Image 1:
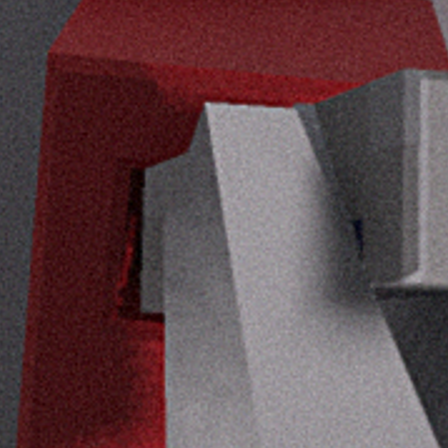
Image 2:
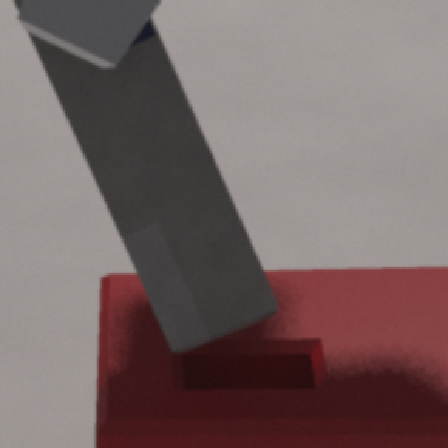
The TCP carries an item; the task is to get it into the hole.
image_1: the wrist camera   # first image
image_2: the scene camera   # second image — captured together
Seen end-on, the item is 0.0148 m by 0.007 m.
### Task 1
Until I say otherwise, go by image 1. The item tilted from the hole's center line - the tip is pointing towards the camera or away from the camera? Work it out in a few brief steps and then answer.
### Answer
Tip at (174, 242)
50 mm back along its center line: (360, 199)
If it were straight, that would be at (129, 432)
The difference has a component of 254.2 px towards the camera
At about 11.96 px/mm, that's 254.2 / 11.96 = 21.3 mm
Its tail end leans asin(21.3 / 50) = 25° that way, so its tip points away from the camera
Answer: away
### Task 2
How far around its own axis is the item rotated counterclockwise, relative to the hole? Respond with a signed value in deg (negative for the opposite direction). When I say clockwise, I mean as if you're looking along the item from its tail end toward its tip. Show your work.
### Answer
Across its tip, its midline runs from (172, 306) to (175, 180)
Matched to the hole, that would run from (170, 306) to (177, 180)
So it's rolled about 1° counterclockwise
Answer: 1
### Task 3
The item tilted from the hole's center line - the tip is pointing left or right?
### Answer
left
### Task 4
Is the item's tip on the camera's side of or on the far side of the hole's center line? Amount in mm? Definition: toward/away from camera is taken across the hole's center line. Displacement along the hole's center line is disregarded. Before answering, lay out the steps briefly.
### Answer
Image 1: tip at (174, 242), hole at (167, 253)
Image 2: tip at (226, 329), hole at (248, 363)
Let g be the gap along the axis, d the offset away from image 1's camera, and s the offset to the right in image 1
s ≈ 0.4 mm
In image 1 it looks -1.2 mm out along the axis: 0.32 g + 0.95 d = -1.2
In image 2 it looks 4.5 mm out along the axis: 0.84 g - 0.03 d + 0.54 s = 4.5
Solving: g = 5.0 mm, d = -2.9 mm
Answer: 2.9 mm to the camera's side
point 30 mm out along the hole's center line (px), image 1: (143, 352)
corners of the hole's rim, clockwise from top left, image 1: (129, 171), (221, 181), (204, 334), (115, 322)
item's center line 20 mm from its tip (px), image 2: (167, 196)
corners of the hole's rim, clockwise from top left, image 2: (182, 346), (310, 344), (317, 382), (184, 383)
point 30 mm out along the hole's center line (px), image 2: (254, 164)
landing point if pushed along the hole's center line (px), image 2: (226, 360)
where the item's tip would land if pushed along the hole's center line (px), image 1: (177, 228)
